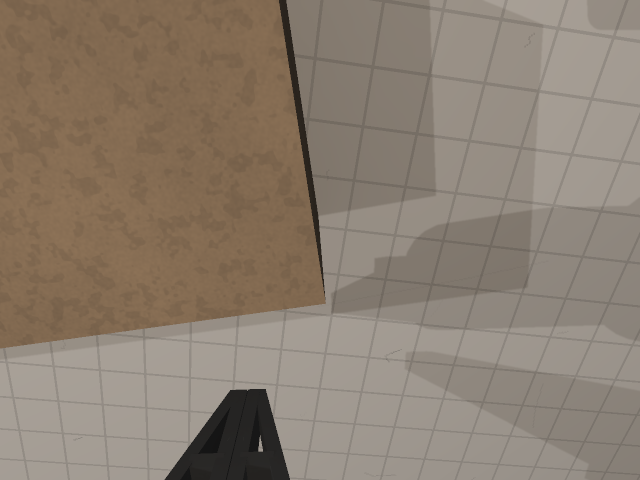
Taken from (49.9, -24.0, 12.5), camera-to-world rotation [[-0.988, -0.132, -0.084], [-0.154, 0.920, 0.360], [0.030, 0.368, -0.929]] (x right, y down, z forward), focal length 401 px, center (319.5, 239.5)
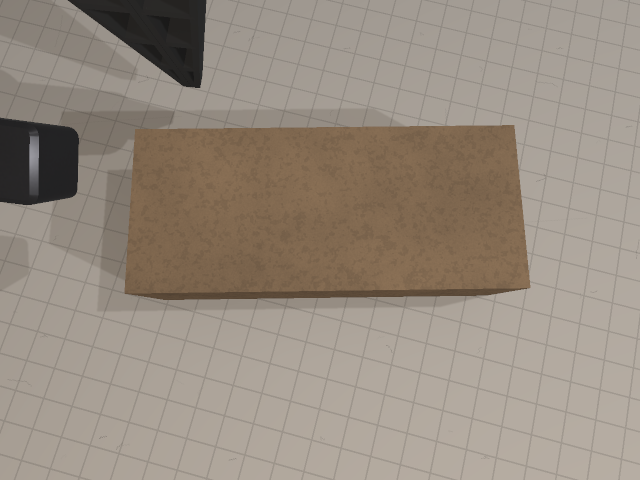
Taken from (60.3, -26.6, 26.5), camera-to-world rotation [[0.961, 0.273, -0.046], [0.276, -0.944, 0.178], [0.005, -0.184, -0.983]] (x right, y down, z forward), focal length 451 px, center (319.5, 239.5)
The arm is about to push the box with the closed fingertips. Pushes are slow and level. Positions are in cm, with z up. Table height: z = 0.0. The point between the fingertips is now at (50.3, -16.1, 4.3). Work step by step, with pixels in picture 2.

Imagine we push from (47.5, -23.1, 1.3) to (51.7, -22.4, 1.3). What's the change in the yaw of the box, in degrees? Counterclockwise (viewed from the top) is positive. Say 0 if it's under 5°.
Center of mass: (325, 219)
Path: (121, 202) to (194, 210)
The line of the push goes through the center of mass.
That leaves almost no lever to turn it.
Answer: 0
